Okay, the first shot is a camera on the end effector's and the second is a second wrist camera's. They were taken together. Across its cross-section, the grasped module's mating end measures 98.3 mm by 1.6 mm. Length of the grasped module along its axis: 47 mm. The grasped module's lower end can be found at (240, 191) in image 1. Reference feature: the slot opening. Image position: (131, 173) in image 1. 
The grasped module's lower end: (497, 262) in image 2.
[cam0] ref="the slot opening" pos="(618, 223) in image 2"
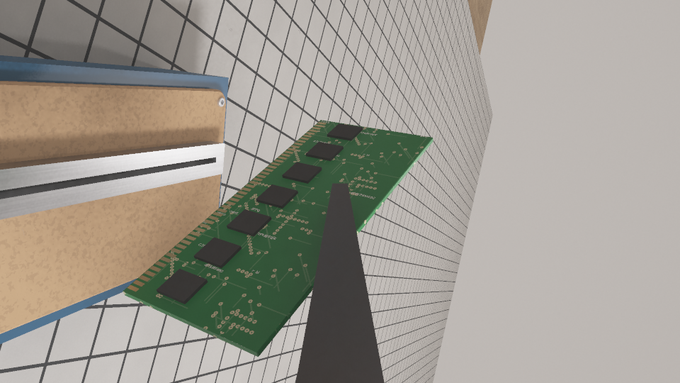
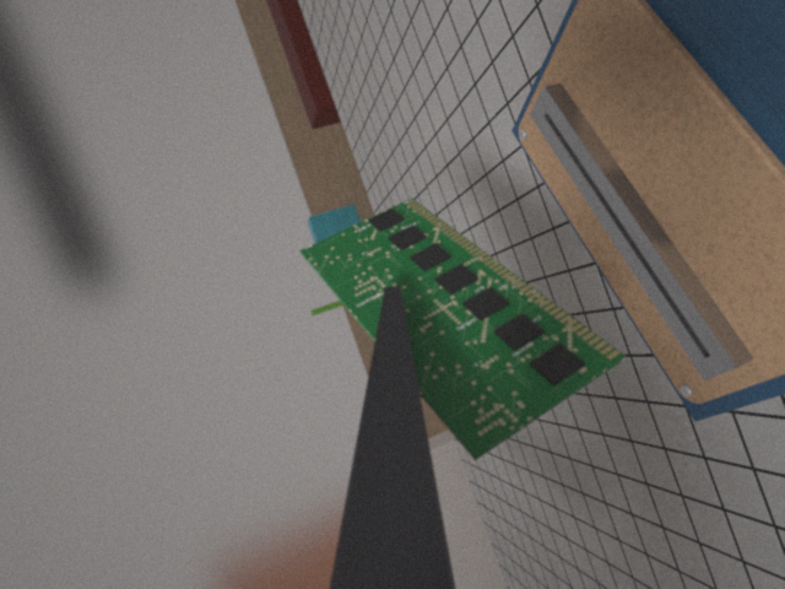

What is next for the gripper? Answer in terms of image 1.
Swing the grasped module's rear end 8 degrees away from the camera, pivoting on its leading end. Turn it 27 degrees clockwise, as seen from its rear end. Shift the grasped module 2 mm down in the image and 1 mm towards the camera. Then guide it straight in.
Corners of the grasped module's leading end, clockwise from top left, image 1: (129, 284), (316, 122), (317, 126), (131, 288)
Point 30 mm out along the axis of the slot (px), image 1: (199, 189)
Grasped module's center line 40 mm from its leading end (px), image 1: (343, 218)
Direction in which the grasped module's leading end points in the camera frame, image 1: [-0.84, -0.20, 0.50]
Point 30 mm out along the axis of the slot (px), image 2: (542, 249)
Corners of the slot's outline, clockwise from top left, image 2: (548, 113), (706, 350), (701, 353), (545, 118)
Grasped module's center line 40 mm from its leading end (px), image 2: (389, 321)
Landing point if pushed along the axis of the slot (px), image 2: (612, 222)
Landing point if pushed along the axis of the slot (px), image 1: (135, 167)

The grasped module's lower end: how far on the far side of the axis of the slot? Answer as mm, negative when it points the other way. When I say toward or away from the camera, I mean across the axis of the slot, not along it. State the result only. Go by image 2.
2
